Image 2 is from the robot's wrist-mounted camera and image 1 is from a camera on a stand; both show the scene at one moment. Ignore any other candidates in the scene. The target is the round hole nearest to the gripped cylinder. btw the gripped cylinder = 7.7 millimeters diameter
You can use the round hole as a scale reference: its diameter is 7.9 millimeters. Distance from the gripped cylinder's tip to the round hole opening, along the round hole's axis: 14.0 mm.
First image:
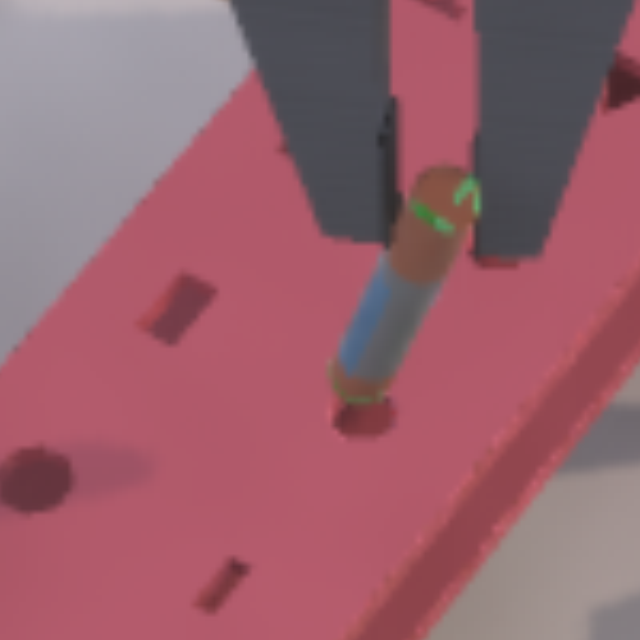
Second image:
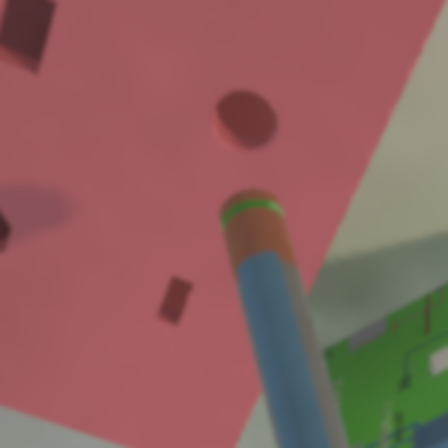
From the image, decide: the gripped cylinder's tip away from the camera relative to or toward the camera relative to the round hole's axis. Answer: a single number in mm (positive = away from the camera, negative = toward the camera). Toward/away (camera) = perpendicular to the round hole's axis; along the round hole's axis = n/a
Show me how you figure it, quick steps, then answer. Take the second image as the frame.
The second image: tip at [249, 209], round hole at [244, 122]
The first image: tip at [359, 377], round hole at [362, 410]
Let g be the gap along the axis, d the offset away from the second image's camera, and s the offset to the right in the second image
s ≈ 2.4 mm
In the second image it looks 9.6 mm out along the axis: 0.48 g + 0.87 d - 0.01 s = 9.6
In the first image it looks 4.1 mm out along the axis: 0.53 g - 0.71 d - 0.46 s = 4.1
Solving: g = 14.2 mm, d = 3.2 mm
So: 3.2

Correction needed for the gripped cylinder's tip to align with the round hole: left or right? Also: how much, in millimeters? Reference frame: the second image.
2.4 mm left

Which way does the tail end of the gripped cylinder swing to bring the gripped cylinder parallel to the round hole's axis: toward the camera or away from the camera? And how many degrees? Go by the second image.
10 degrees toward

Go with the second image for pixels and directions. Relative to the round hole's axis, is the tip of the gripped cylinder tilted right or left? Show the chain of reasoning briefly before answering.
Tip at [249, 209]
30 mm back along its center line: [300, 403]
If it were straight, that would be at [221, 360]
The difference has a component of 87.3 px right
At about 9.3 px/mm, that's 87.3 / 9.3 = 9.4 mm
Its tail end leans asin(9.4 / 30) = 18° that way, so its tip points left
So: Left
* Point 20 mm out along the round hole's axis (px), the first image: [347, 323]
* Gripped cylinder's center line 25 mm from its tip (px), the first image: [387, 320]
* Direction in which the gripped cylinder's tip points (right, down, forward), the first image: [-0.29, 0.20, 0.94]
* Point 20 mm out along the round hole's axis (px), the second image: [227, 207]
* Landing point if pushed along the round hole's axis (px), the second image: [259, 150]
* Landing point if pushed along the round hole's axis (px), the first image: [369, 438]
